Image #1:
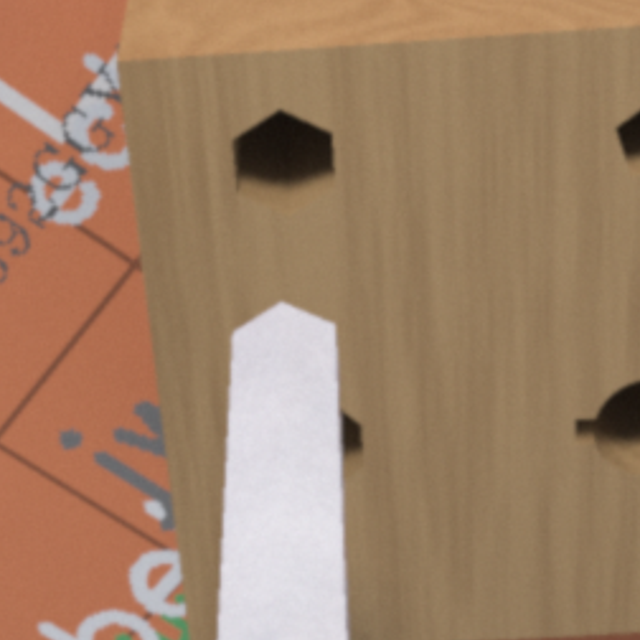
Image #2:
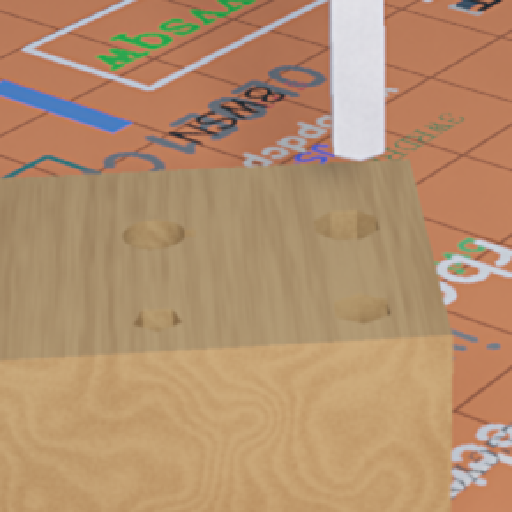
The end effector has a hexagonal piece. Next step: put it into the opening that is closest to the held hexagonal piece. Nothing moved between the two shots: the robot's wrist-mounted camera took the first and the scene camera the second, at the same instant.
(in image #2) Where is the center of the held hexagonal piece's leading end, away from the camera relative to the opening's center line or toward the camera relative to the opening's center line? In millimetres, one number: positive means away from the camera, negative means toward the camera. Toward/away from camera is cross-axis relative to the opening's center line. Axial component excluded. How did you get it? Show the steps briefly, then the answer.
Image #2: tip at (357, 150), opening at (361, 308)
Image #1: tip at (286, 350), opening at (284, 163)
Let g be the gap along the axis, d the offset away from image #2's camera, and s the offset to the right in image #2
s ≈ -0.4 mm
In image #2 it looks 31.3 mm out along the axis: 0.87 g + 0.49 d = 31.3
In image #1 it looks 17.9 mm out along the axis: 0.4 g + 0.92 d = 17.9
Solving: g = 33.1 mm, d = 5.1 mm
So: 5.1

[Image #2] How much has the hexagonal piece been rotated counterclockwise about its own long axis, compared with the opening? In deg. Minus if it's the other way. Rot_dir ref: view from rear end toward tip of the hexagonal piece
1

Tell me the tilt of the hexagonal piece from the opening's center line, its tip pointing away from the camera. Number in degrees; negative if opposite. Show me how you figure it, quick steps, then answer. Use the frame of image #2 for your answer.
Tip at (357, 150)
30 mm back along its center line: (356, 10)
If it were straight, that would be at (356, 10)
The difference has a component of 0.0 px away from the camera
At about 2.02 px/mm, that's 0.0 / 2.02 = 0.0 mm
Its rear end leans asin(0.0 / 30) = 0° that way
So: 0
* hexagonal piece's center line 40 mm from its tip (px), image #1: (285, 587)
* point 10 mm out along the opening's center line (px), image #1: (283, 202)
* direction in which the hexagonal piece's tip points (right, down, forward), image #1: [0.00, -0.58, 0.81]
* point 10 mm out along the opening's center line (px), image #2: (361, 265)
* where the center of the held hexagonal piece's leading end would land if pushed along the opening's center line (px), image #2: (359, 296)
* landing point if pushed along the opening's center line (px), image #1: (287, 206)
